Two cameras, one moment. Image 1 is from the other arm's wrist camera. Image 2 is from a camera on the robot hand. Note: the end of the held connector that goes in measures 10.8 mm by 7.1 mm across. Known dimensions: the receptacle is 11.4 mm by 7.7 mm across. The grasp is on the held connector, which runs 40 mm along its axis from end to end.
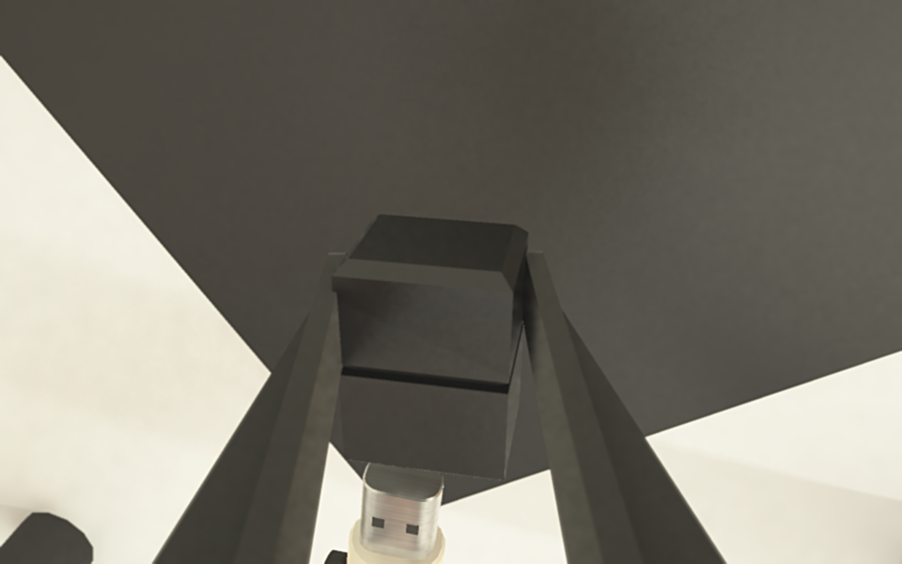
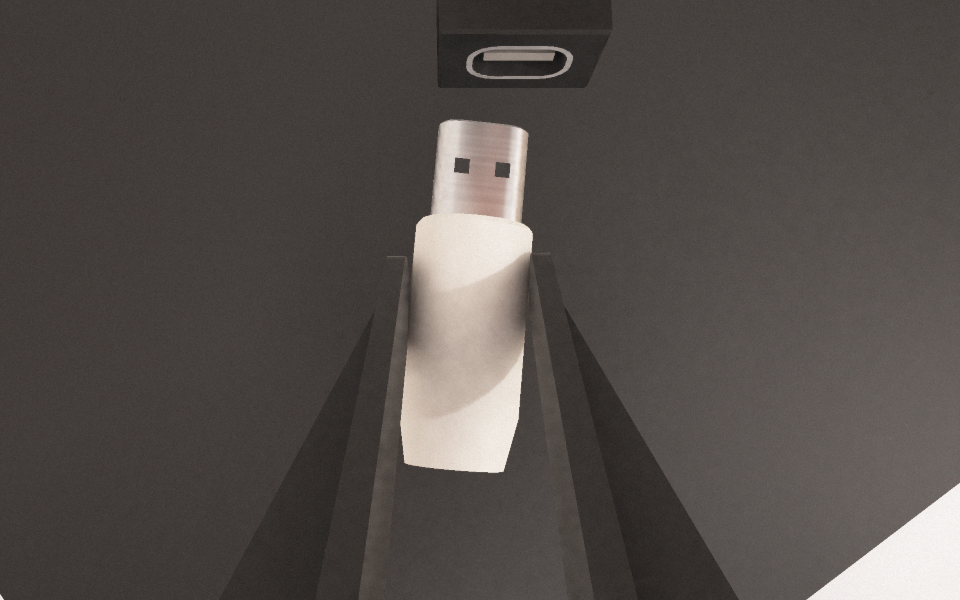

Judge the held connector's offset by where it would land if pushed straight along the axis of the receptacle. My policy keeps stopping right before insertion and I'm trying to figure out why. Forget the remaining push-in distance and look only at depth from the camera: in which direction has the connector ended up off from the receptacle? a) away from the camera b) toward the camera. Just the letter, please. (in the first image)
a
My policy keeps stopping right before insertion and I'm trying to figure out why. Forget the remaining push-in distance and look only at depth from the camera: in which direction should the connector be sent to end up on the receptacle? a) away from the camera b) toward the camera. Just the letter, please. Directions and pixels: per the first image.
b
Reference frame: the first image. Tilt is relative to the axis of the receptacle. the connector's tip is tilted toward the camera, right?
yes
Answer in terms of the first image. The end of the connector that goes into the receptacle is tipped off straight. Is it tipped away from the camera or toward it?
toward
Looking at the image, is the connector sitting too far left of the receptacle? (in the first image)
Yes
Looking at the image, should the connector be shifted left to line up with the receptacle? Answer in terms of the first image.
No
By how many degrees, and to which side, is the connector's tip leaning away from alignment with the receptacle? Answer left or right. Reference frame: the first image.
6 degrees, right
